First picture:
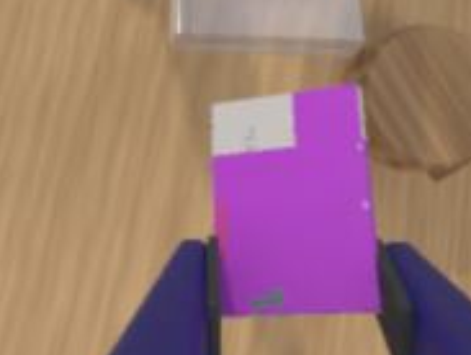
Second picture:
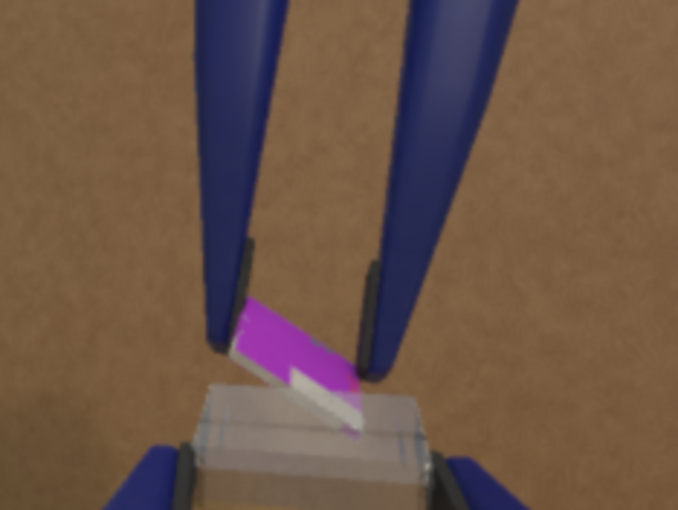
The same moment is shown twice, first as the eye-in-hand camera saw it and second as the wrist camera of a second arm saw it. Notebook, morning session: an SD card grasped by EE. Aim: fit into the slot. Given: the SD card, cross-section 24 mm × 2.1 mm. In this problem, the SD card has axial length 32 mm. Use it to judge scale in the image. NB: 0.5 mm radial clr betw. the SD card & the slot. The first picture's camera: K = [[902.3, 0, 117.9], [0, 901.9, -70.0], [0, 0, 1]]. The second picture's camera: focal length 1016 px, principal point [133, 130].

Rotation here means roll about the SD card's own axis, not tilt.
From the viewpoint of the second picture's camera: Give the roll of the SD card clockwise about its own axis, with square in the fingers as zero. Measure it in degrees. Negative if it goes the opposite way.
24
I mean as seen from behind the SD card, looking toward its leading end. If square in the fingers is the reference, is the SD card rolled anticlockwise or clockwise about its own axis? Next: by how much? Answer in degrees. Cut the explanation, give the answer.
anticlockwise, 24°
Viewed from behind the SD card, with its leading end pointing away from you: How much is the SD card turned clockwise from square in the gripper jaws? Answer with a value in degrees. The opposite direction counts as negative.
-24
